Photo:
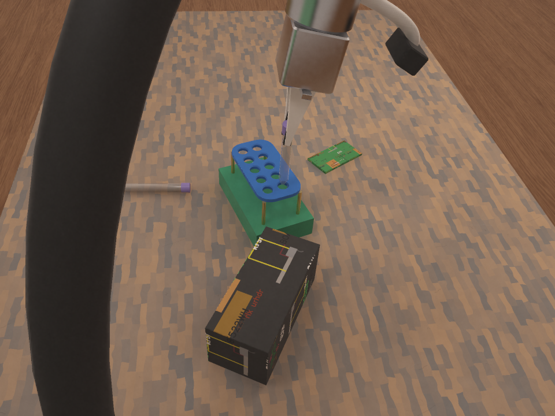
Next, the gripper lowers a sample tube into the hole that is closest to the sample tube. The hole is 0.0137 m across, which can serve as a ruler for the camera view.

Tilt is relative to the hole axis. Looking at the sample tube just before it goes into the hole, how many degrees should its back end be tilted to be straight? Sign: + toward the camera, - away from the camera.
-6°
